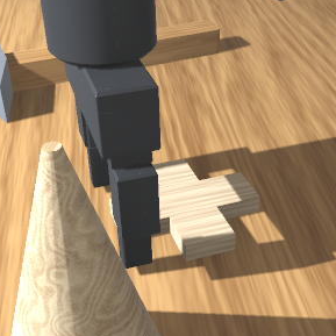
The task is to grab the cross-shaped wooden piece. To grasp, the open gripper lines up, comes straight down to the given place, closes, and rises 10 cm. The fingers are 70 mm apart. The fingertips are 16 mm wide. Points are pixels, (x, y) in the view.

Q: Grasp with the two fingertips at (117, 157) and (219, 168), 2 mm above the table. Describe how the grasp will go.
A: A finger catches its edge, and pushes it aside.
